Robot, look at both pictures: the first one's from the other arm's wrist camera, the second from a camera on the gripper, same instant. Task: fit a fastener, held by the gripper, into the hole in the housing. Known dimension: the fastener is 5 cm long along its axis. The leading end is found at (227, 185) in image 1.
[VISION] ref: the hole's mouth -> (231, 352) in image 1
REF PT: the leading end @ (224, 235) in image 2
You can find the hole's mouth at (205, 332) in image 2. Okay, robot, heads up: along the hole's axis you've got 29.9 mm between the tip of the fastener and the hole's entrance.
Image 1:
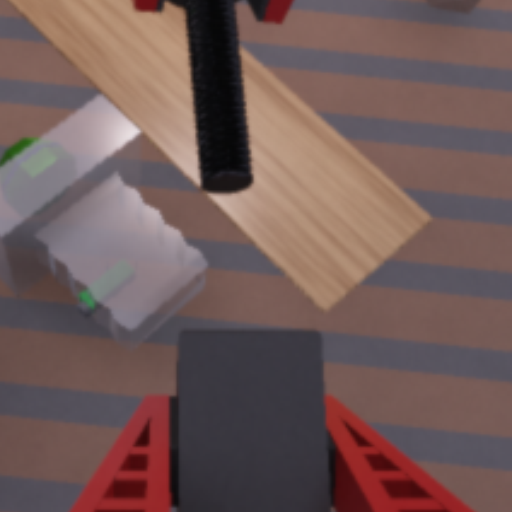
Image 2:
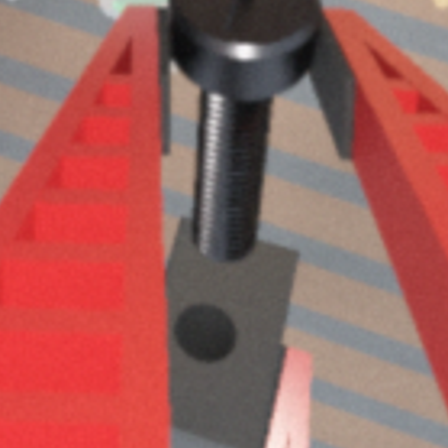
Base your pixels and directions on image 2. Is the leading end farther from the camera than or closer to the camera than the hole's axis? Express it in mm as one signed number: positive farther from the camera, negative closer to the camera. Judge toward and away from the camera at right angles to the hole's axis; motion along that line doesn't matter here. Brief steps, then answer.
Image 2: leading end at (224, 235), hole at (205, 332)
Image 1: leading end at (227, 185), hole at (231, 352)
Let g be the gap along the axis, d the offset away from image 2's camera, and s the offset to the right in image 2
s ≈ -0.3 mm
In image 2 it looks 13.6 mm out along the axis: 0.51 g + 0.86 d = 13.6
In image 1 it looks 29.7 mm out along the axis: 0.98 g - 0.2 d - 0.02 s = 29.7
Solving: g = 29.9 mm, d = -1.9 mm
So: -1.9

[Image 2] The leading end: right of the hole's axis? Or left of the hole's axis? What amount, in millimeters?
left, 0.3 mm

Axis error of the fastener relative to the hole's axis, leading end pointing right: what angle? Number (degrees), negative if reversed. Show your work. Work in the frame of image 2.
Leading end at (224, 235)
30 mm back along its center line: (235, 102)
If it were straight, that would be at (251, 104)
The difference has a component of 16.2 px left
At about 7.61 px/mm, that's 16.2 / 7.61 = 2.1 mm
Its back end leans asin(2.1 / 30) = 4° that way, so its leading end points right
So: 4
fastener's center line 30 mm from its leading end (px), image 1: (212, 37)
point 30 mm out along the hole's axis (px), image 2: (228, 225)
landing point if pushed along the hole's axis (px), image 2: (201, 342)
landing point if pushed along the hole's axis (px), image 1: (230, 349)

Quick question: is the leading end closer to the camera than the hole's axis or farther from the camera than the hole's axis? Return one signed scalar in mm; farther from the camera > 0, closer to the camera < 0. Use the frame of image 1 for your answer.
-1.8

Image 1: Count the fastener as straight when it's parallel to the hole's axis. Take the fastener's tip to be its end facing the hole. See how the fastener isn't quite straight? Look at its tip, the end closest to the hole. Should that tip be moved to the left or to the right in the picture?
Left

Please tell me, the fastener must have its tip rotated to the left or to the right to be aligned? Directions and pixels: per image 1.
To the left.
